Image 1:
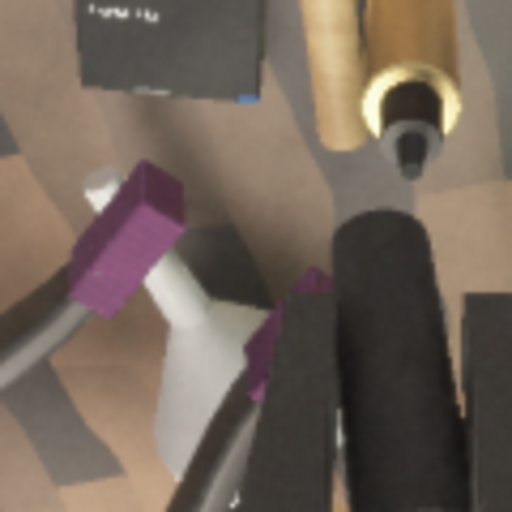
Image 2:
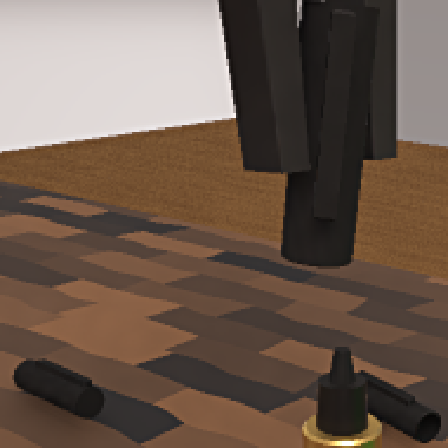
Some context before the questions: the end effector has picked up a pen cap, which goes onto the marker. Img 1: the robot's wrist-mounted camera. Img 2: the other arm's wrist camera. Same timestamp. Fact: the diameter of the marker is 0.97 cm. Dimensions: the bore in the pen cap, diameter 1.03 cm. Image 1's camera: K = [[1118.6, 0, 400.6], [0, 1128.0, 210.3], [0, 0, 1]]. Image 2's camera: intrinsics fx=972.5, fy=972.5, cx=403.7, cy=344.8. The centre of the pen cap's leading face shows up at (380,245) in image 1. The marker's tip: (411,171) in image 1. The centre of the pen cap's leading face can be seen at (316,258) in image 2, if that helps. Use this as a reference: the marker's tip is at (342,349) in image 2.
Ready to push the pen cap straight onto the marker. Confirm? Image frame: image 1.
No. Tilt the pen cap's tail end 6 degrees left, pivoting on its leading end. Shift the pen cap 4.0 mm right and 2.0 mm away from the camera. Then push it straight on.

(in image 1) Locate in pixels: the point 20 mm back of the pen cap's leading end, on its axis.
(396,372)

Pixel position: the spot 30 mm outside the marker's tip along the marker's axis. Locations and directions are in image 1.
(413,334)

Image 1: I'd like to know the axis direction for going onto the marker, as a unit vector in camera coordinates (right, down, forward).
[0.00, -0.64, 0.77]

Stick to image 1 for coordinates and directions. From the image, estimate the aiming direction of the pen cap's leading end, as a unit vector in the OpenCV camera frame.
[-0.10, -0.66, 0.74]

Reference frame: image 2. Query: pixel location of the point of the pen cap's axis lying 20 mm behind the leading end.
(327,140)

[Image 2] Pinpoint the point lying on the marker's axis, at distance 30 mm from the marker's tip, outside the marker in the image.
(341,182)

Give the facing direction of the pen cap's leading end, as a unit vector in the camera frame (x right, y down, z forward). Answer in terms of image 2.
[-0.12, 0.94, 0.31]

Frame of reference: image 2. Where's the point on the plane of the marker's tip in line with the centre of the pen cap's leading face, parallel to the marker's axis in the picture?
(317,351)

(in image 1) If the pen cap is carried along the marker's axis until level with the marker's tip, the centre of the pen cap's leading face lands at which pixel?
(382,160)
